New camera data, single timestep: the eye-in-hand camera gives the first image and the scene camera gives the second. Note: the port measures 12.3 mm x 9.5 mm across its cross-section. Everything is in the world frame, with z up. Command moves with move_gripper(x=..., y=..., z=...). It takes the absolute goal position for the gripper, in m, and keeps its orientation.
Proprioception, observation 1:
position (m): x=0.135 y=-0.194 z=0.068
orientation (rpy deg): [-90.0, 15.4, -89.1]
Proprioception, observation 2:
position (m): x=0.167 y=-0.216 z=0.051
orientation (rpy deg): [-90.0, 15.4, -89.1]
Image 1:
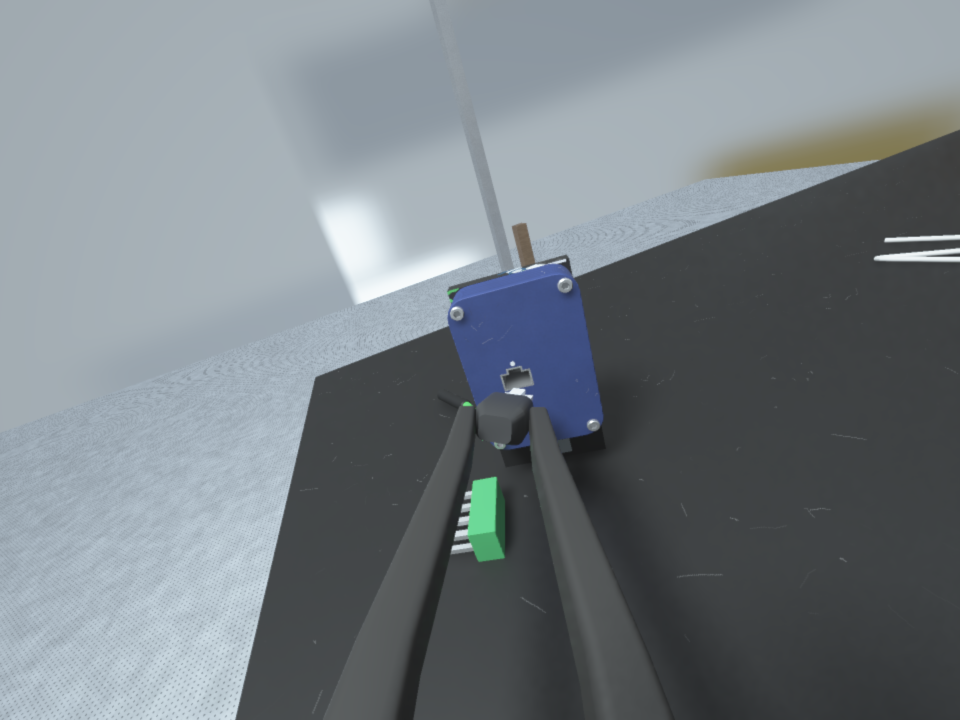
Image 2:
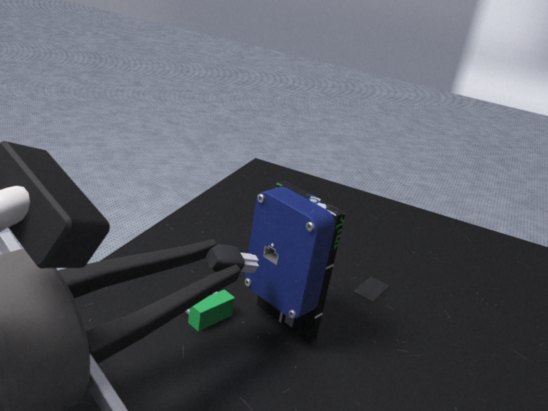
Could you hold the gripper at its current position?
move_gripper(x=0.167, y=-0.216, z=0.051)
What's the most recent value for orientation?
[-90.0, 15.4, -89.1]
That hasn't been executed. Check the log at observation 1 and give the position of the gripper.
x=0.135 y=-0.194 z=0.068
